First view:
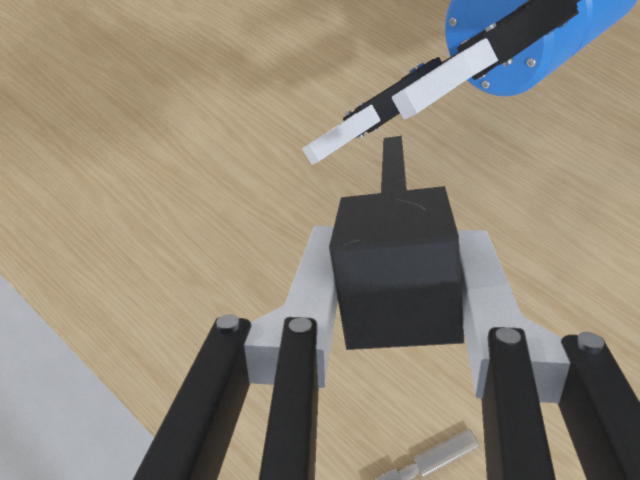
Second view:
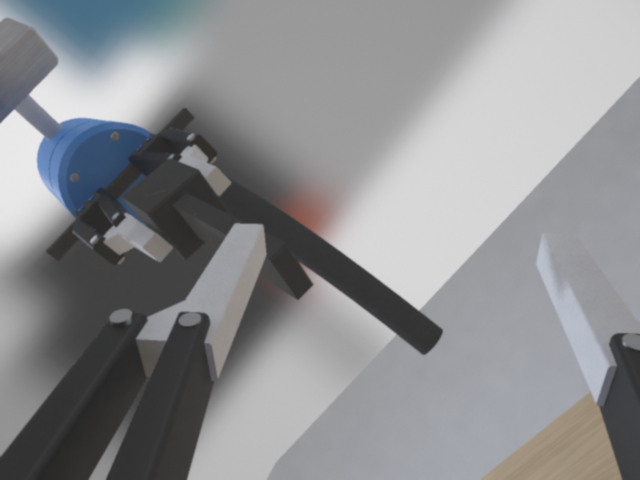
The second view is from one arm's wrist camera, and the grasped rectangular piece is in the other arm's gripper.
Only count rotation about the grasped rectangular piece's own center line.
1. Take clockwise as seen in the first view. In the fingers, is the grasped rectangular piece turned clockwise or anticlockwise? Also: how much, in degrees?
Anticlockwise, 8 degrees
